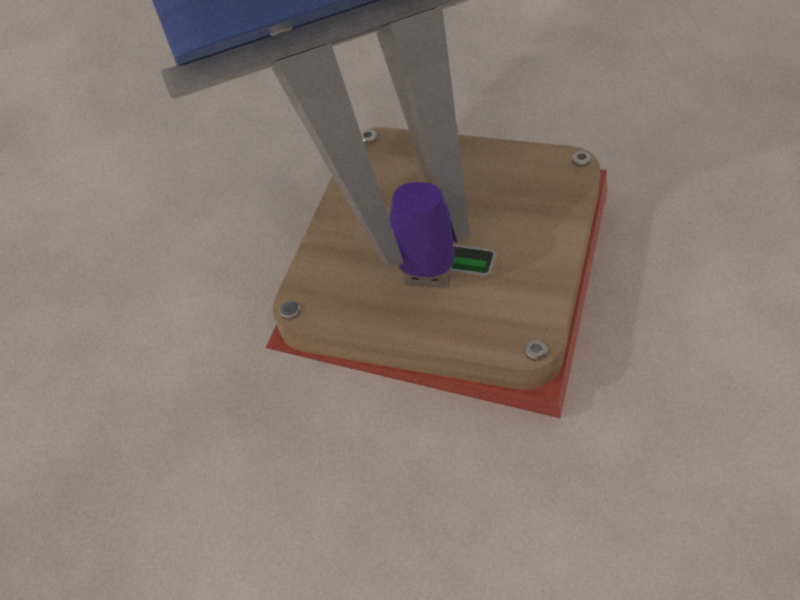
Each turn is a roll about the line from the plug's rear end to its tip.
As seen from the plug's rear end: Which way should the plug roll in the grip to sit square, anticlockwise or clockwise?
Anticlockwise
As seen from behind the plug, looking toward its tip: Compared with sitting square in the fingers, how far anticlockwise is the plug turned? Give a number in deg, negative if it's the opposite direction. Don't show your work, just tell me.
-32
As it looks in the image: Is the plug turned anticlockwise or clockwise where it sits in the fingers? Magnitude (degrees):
Clockwise, 32 degrees
